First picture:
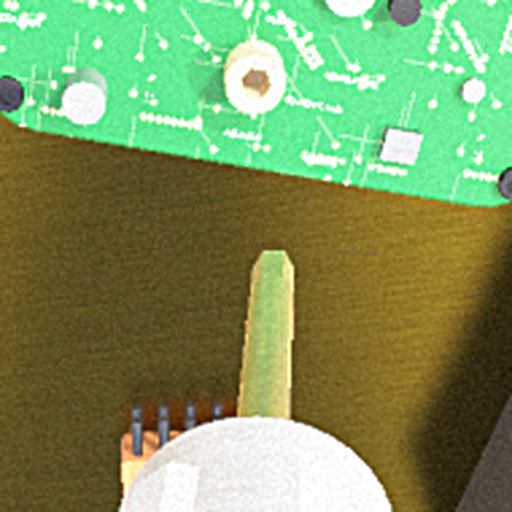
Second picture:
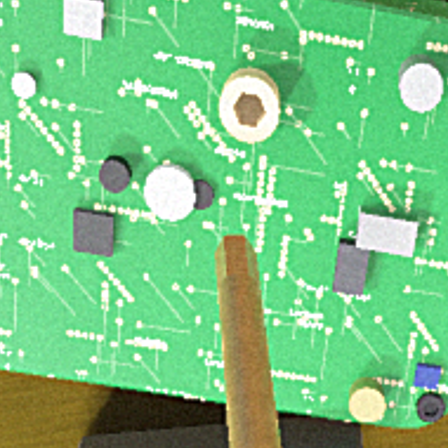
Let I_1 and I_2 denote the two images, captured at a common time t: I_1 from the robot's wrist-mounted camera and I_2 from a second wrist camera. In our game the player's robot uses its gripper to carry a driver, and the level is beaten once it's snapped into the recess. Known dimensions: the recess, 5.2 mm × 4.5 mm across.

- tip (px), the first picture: (273, 267)
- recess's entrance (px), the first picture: (255, 83)
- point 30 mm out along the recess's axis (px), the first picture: (266, 158)
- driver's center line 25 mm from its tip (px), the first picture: (267, 346)
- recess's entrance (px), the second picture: (249, 110)
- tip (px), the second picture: (235, 251)
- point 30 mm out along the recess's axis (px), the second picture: (239, 164)
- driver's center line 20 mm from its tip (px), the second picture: (244, 341)
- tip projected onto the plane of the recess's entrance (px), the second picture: (257, 112)
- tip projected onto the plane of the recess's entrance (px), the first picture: (247, 81)

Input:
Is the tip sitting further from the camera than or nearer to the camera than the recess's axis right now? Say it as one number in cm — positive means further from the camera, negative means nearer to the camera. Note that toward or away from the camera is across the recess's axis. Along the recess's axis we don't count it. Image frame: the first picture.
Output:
-0.06

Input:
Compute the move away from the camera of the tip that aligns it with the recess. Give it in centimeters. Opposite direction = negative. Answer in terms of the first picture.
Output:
0.06

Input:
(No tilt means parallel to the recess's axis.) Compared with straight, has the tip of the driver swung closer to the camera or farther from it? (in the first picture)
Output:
farther

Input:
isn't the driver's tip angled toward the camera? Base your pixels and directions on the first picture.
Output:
no

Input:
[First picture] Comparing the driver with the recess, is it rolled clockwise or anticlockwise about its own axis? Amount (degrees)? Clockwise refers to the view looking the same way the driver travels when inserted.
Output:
11° anticlockwise

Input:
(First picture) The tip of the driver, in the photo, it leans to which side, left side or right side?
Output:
right

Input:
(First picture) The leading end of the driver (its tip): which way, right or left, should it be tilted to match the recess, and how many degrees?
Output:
Left, 4°
